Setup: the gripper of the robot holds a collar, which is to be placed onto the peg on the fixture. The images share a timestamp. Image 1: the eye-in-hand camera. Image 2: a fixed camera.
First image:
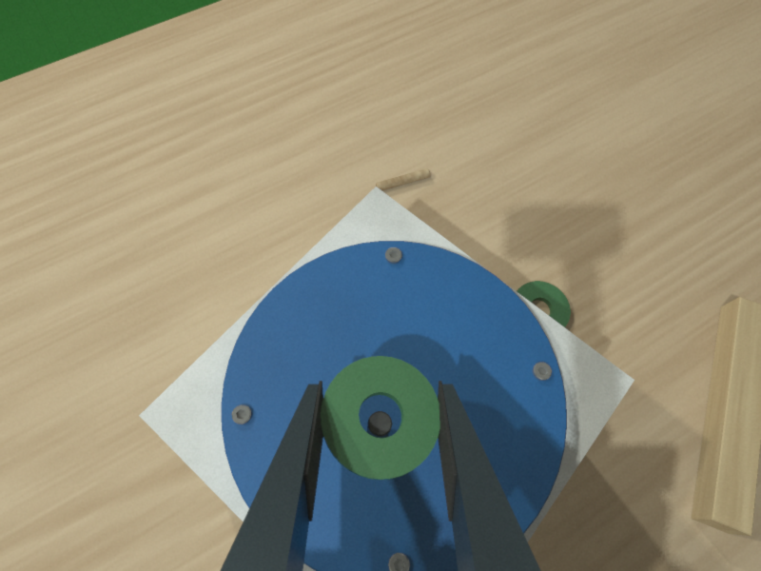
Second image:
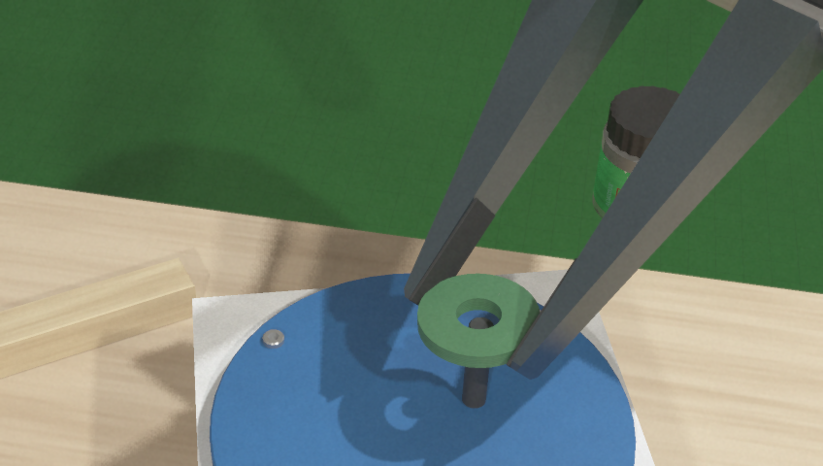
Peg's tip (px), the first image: [380, 423]
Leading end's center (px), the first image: [379, 417]
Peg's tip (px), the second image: [481, 325]
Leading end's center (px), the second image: [478, 325]
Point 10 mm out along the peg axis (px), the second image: [483, 300]
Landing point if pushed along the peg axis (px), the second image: [478, 328]
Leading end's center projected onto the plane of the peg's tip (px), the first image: [379, 417]
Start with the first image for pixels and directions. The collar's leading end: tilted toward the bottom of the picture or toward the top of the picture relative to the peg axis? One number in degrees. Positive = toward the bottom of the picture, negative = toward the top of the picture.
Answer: 0
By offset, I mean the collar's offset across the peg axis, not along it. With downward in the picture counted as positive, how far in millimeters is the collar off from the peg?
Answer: -1.6 mm
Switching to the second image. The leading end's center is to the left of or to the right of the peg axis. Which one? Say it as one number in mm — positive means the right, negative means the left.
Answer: -0.8
